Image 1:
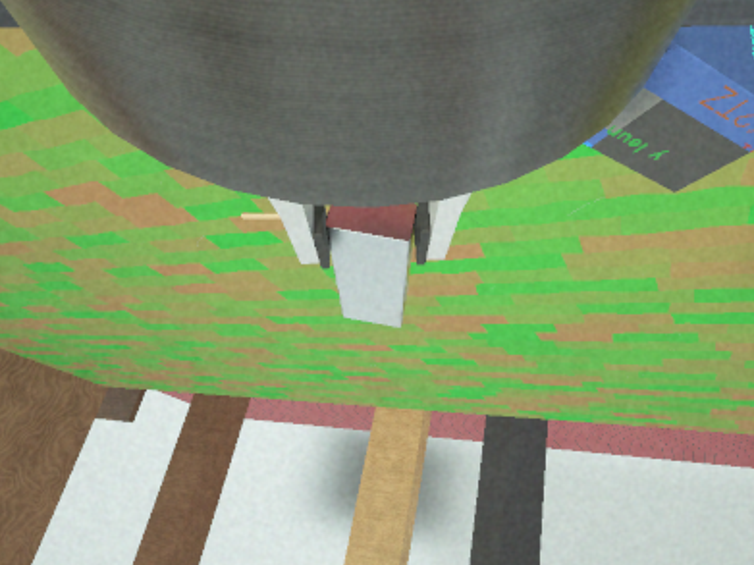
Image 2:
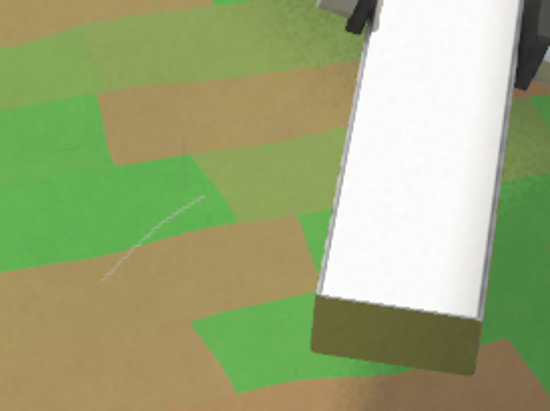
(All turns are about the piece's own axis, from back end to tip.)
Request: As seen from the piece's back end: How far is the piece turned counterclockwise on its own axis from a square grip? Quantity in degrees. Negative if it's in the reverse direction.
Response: -13.5

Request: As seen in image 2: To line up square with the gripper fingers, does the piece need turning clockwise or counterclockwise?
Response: clockwise

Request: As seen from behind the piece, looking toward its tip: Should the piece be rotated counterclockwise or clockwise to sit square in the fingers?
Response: counterclockwise
